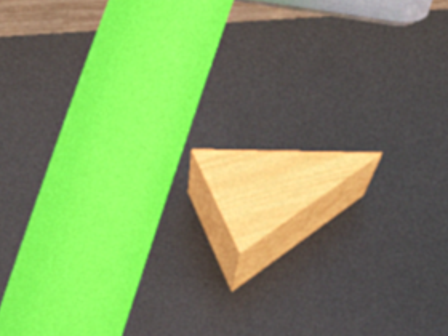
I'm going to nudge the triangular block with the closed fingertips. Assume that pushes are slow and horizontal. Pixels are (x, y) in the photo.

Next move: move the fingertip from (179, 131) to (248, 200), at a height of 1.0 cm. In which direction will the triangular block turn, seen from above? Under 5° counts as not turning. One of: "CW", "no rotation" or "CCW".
CCW
